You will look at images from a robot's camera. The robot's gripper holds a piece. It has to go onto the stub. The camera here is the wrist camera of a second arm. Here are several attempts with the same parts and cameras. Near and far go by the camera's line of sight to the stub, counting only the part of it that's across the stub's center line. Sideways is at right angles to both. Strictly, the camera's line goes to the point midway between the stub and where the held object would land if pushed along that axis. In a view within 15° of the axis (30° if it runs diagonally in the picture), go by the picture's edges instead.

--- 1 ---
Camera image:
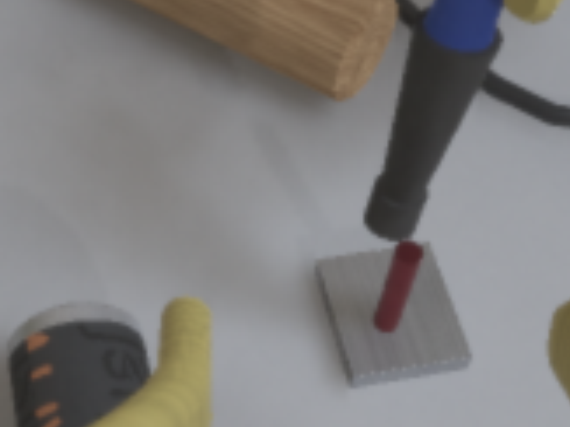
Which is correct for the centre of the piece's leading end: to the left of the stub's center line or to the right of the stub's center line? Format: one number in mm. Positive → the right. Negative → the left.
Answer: -6

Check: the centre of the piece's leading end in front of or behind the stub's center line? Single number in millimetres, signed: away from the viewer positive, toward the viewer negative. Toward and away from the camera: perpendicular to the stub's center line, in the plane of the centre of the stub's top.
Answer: +1

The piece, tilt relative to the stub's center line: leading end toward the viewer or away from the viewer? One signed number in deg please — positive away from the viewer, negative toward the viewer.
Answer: -10

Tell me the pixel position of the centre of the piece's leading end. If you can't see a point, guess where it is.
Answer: (389, 222)

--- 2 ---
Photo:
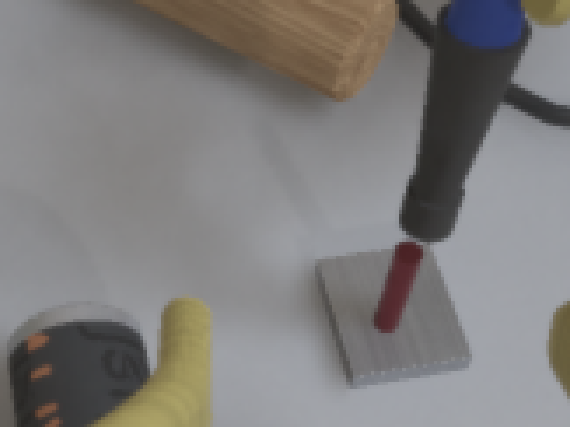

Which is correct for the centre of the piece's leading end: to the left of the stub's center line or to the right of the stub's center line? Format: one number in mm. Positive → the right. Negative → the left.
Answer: +1

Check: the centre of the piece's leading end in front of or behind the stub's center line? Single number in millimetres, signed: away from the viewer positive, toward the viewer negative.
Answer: -1

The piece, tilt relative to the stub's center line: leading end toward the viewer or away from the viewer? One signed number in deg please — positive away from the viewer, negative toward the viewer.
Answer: -7

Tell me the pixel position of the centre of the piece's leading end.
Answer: (425, 223)

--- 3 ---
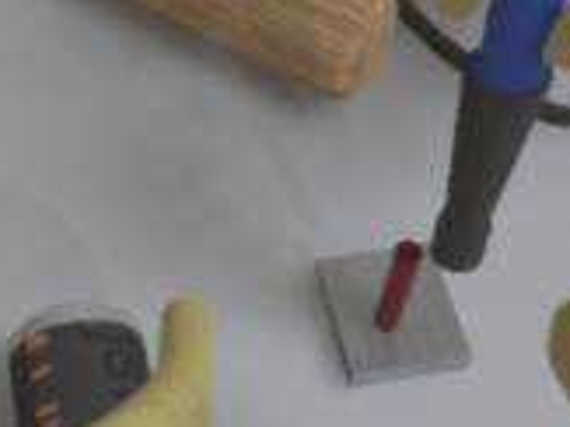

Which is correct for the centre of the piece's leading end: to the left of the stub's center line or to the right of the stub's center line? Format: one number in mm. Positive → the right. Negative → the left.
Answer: +9

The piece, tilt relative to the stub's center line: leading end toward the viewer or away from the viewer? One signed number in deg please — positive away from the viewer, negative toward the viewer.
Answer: -7

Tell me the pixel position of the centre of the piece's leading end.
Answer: (455, 254)

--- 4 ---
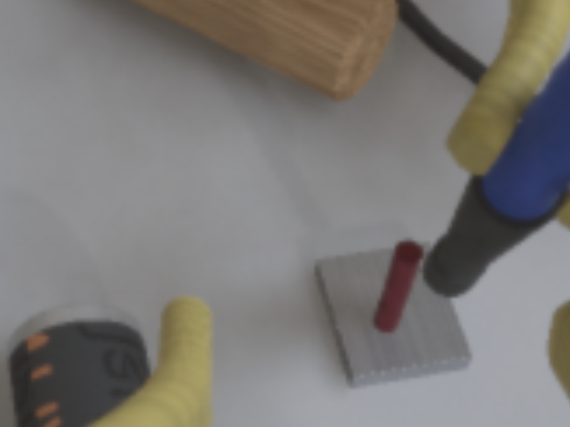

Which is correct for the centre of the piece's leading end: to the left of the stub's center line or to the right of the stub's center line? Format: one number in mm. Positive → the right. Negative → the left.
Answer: +9

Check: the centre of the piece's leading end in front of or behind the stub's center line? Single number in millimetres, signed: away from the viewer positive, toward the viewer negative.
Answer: -4

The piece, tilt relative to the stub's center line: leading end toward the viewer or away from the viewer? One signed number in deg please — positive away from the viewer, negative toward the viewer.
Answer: +15

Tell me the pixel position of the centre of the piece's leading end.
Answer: (449, 271)

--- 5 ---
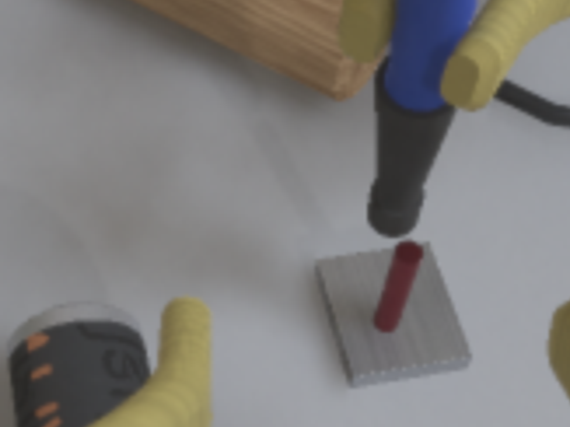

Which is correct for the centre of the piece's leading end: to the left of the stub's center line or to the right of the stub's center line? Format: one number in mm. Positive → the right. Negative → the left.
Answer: -5

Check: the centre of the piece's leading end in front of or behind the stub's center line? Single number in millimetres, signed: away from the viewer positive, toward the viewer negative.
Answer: +7

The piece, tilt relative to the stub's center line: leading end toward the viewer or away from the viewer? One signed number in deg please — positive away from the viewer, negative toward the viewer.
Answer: +9

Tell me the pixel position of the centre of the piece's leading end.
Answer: (392, 215)

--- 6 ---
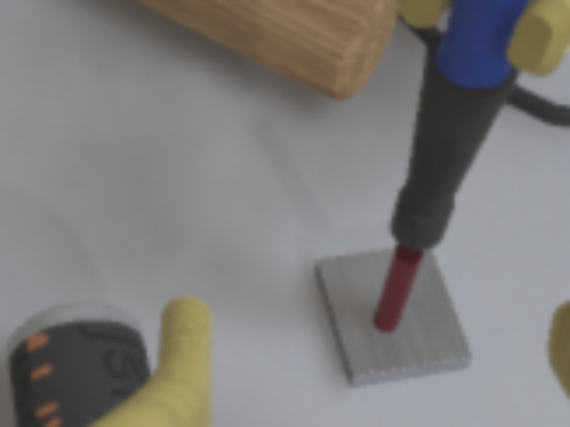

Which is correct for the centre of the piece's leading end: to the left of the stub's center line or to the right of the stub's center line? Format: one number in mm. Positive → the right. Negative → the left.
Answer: 0

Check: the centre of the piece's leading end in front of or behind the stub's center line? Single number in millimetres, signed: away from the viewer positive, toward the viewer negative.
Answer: 0

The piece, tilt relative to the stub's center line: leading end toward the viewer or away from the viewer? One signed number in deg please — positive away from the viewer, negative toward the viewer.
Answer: 0

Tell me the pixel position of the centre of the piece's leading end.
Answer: (416, 229)

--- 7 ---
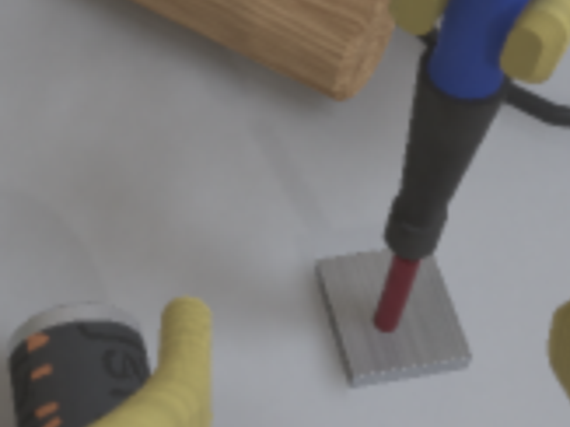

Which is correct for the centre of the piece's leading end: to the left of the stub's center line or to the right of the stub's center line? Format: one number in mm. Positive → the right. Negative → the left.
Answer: -1

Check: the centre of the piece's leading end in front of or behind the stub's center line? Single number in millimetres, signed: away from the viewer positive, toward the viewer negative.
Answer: -2

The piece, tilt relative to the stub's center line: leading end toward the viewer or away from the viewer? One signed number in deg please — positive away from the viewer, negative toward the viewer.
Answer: 0

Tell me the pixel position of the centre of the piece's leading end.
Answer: (410, 238)

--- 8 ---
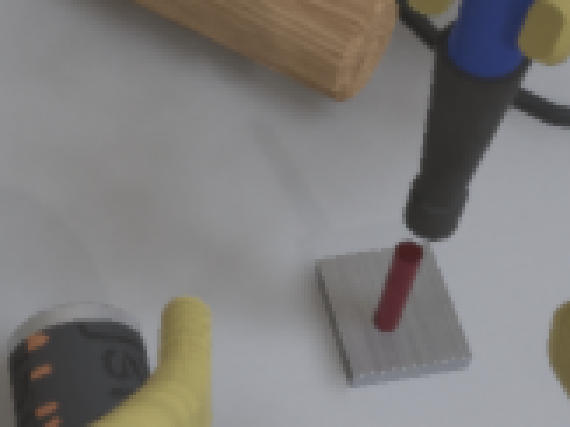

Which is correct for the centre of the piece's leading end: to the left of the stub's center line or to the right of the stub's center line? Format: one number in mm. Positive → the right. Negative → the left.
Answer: +2

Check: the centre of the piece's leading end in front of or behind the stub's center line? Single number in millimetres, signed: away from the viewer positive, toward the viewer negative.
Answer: +1

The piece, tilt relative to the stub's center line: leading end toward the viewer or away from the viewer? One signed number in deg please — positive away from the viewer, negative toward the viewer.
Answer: +1

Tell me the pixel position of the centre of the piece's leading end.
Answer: (430, 219)
